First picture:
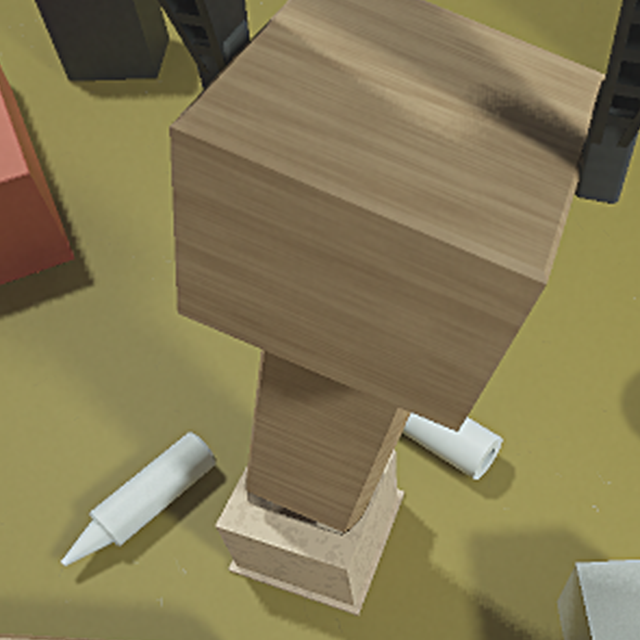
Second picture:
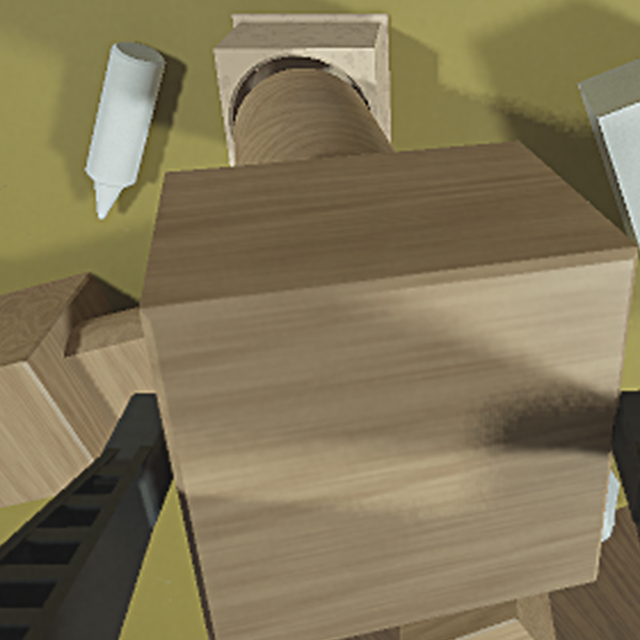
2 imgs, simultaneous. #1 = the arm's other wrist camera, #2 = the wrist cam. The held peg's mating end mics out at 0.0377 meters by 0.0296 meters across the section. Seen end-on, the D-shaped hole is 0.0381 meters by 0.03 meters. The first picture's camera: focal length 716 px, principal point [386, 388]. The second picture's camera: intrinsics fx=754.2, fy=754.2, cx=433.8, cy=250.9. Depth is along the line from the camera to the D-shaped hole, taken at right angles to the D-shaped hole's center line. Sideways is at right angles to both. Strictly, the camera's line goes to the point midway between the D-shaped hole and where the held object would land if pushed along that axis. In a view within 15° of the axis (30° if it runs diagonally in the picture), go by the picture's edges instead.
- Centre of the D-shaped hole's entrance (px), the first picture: [308, 486]
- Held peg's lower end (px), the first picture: [309, 481]
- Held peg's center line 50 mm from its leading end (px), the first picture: [334, 393]
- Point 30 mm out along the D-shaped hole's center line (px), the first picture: [295, 435]
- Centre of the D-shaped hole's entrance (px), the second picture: [300, 125]
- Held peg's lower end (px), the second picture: [304, 137]
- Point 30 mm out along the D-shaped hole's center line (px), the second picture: [282, 167]
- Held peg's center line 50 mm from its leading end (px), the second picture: [327, 207]
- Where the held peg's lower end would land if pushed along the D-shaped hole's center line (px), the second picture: [308, 129]
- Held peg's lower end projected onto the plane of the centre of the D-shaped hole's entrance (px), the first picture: [312, 491]
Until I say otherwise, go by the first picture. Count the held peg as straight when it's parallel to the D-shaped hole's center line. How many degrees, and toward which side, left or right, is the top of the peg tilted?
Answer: 12.8 degrees, right
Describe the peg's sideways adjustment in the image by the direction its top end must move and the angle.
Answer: Left, 12.8°
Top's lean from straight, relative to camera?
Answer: 5.9° toward the camera.
